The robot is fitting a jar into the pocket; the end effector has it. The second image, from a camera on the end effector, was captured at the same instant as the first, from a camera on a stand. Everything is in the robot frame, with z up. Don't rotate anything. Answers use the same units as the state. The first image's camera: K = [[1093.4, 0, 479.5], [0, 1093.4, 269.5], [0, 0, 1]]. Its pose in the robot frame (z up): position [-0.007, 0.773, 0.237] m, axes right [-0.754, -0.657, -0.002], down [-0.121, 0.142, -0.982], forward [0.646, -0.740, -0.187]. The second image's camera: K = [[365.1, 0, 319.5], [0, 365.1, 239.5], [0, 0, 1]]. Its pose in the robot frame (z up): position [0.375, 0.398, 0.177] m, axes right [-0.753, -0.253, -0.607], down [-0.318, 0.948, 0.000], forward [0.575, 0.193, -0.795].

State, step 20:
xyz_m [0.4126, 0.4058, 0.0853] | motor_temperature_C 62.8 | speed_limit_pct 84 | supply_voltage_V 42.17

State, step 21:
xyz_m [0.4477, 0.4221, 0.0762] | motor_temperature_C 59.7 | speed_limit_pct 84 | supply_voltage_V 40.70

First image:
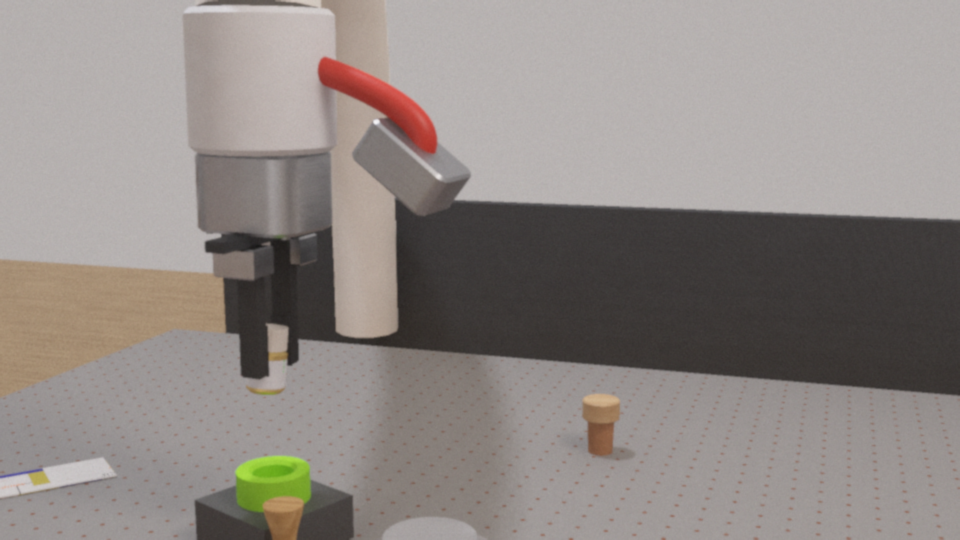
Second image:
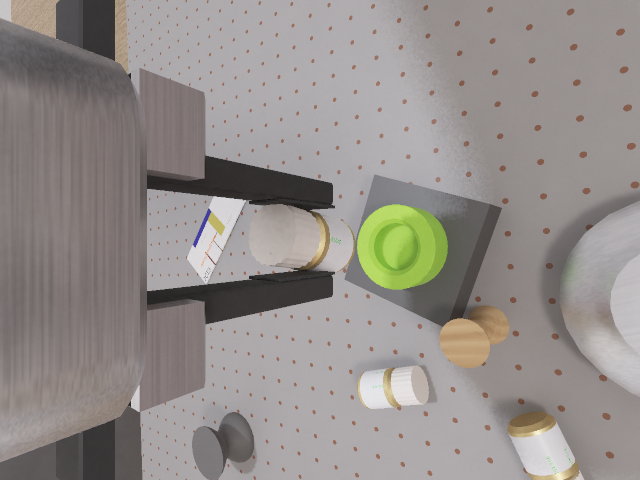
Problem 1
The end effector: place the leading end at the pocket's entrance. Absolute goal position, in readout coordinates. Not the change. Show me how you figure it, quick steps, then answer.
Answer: Now at [0.4477, 0.4221, 0.0762]
Move by [-0.0035, -0.0003, -0.0425]
x: 0.4477 - 0.0035 = 0.4442
y: 0.4221 - 0.0003 = 0.4218
z: 0.0762 - 0.0425 = 0.0337
So: [0.4442, 0.4218, 0.0337]
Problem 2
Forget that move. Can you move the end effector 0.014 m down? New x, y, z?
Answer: [0.4477, 0.4221, 0.0622]
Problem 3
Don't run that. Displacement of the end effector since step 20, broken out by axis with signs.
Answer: [0.0351, 0.0163, -0.0091]
